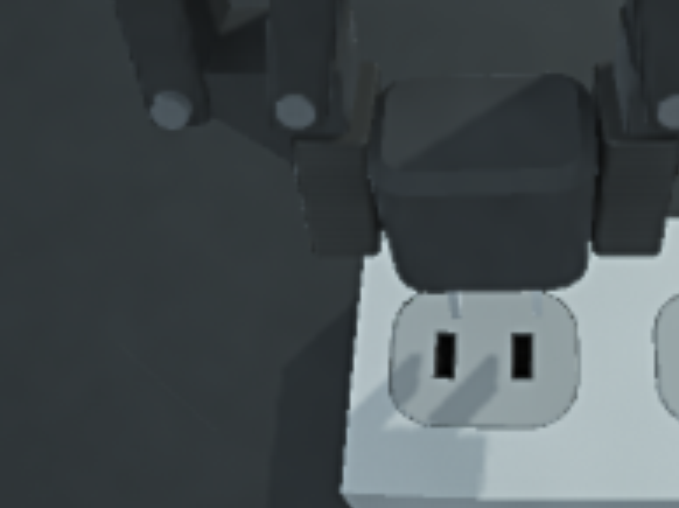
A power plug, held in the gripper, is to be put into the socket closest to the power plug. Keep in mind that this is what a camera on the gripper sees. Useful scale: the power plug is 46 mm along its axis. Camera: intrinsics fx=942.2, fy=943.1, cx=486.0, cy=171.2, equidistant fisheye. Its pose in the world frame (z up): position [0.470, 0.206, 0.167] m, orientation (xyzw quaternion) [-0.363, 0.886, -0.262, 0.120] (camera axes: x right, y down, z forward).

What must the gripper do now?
Move the power plug 2.6 mm to the left and 5.6 mm toward the viewer. Then slide it straight in.
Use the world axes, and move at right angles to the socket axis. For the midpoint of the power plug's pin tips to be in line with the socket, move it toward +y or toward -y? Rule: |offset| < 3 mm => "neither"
+y
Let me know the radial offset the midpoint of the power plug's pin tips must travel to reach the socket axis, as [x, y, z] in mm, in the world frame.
[-2.4, 5.7, 0.0]
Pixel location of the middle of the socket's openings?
[483, 356]
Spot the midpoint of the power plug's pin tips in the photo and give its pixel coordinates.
[497, 301]
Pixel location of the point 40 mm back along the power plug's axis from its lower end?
[483, 151]
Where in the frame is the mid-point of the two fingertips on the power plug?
[486, 214]
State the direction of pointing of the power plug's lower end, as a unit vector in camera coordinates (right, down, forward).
[0.05, 0.57, 0.82]
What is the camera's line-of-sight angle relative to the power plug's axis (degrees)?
27°
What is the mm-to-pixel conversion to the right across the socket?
6.1
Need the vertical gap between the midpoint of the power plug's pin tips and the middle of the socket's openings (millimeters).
8.9 mm
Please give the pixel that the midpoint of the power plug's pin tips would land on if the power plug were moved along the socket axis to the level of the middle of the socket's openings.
[497, 324]
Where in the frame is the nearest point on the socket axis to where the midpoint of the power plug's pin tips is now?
[482, 334]
